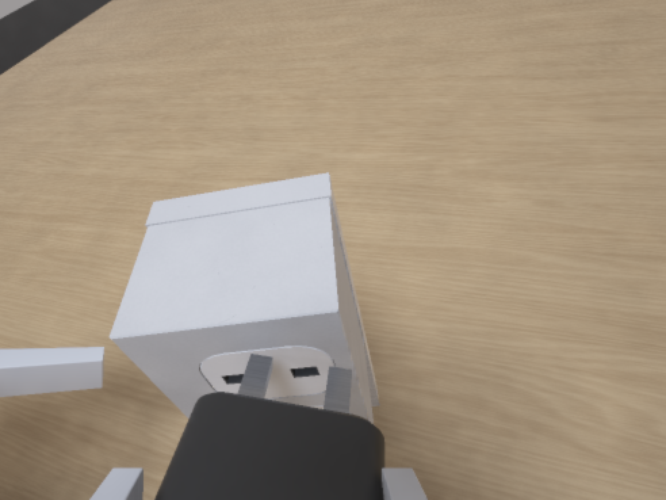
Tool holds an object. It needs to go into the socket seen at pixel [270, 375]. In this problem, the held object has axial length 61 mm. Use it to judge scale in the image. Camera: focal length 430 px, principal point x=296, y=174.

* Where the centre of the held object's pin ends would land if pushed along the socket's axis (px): x=300, y=349
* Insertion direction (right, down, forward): [0.00, -0.65, 0.76]
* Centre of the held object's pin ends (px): x=300, y=365
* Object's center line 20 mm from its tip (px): x=286, y=434
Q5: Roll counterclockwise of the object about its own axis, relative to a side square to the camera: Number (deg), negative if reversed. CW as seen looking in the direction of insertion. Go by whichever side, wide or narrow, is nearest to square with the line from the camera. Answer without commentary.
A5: 7
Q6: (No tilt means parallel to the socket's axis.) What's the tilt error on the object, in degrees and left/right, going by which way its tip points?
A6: 11° right
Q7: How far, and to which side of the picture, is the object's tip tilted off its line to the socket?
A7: 11° to the right
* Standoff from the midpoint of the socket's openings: 4.7 mm
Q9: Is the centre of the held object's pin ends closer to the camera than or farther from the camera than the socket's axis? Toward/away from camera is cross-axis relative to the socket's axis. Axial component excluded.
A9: Closer
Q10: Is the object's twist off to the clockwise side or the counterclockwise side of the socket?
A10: clockwise
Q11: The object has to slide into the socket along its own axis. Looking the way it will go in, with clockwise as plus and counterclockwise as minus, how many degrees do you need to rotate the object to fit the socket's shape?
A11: -12°
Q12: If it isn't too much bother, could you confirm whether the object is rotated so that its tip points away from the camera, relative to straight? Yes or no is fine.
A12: Yes
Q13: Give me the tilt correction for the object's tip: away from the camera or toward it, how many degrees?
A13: Toward the camera, 15°
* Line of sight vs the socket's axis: 66 degrees
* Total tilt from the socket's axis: 18 degrees
